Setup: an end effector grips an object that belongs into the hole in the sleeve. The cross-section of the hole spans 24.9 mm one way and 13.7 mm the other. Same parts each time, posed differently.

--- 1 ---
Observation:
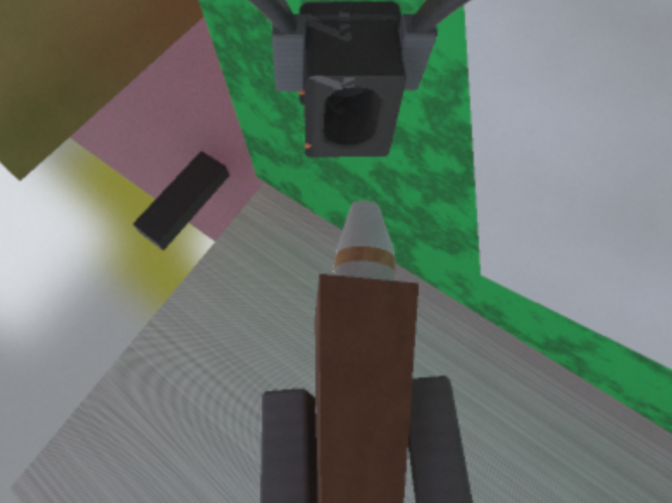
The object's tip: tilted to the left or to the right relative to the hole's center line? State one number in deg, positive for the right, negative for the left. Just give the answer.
6

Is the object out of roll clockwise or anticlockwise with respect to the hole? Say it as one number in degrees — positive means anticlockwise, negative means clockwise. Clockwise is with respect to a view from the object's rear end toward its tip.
-1

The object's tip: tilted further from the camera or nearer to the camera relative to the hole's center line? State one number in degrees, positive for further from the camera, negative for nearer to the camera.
-1

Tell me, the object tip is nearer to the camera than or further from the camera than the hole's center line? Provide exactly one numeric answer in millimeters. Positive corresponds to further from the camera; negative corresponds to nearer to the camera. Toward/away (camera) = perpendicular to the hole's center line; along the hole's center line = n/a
-9

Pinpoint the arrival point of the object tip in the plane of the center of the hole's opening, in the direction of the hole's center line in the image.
(352,96)

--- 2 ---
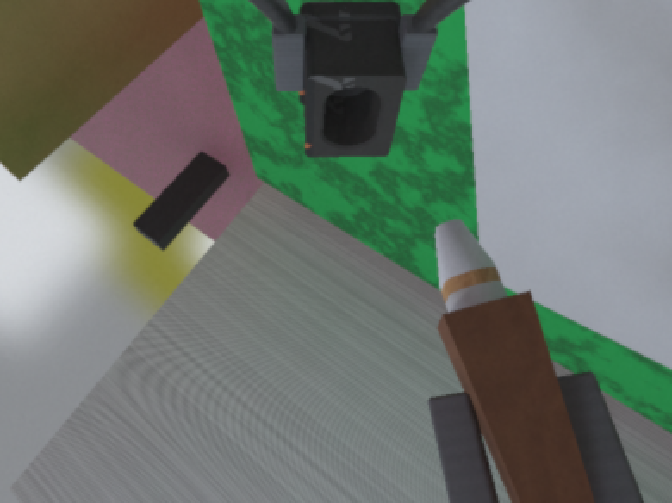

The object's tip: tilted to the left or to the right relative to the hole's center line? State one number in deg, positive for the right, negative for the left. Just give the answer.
-10

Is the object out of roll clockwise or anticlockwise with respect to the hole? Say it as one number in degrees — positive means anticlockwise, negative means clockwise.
11

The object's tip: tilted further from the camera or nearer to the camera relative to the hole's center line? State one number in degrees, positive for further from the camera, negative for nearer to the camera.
-10

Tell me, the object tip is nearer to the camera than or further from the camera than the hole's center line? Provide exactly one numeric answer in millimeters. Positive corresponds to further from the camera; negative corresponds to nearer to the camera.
4

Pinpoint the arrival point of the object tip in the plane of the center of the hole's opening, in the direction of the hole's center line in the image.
(427,121)

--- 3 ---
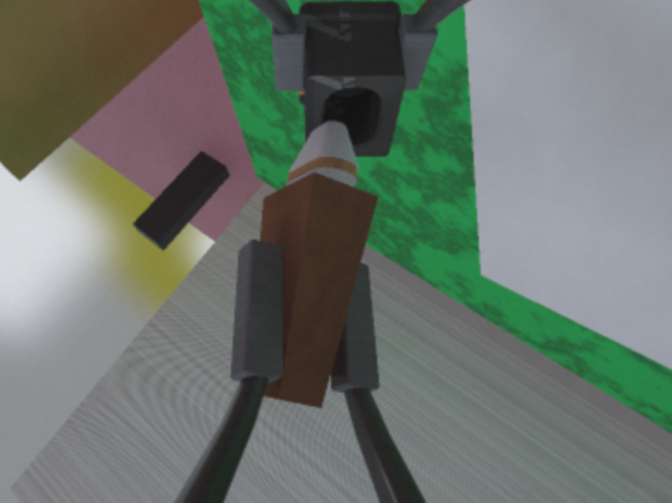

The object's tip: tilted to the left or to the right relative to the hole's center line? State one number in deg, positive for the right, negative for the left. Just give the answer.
12

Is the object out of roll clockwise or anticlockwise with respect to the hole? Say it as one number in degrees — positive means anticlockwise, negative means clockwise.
-30

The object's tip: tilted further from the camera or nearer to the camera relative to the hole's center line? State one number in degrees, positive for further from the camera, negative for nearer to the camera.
-8

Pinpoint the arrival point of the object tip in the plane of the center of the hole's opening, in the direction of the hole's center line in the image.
(328,121)

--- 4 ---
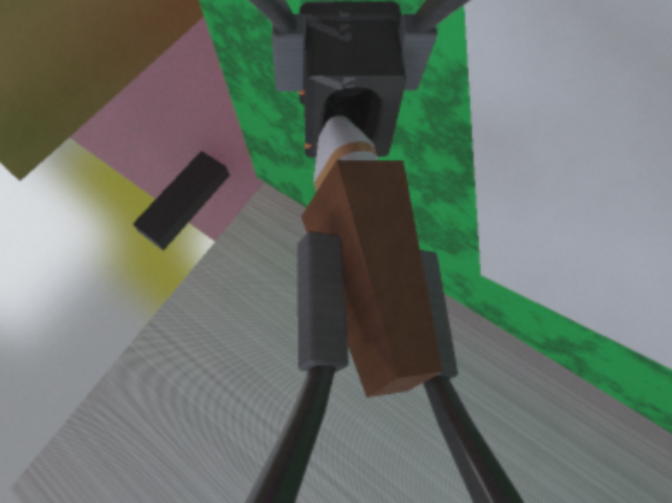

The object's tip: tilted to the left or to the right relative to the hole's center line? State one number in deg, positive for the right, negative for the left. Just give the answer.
-10

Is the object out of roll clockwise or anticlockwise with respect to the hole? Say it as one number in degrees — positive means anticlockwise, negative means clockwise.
-18

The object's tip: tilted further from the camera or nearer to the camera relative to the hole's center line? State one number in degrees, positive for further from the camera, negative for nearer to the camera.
-1

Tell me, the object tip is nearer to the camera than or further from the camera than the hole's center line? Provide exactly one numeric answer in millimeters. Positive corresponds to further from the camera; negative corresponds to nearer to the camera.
2

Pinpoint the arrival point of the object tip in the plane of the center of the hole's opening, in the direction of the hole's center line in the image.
(333,127)
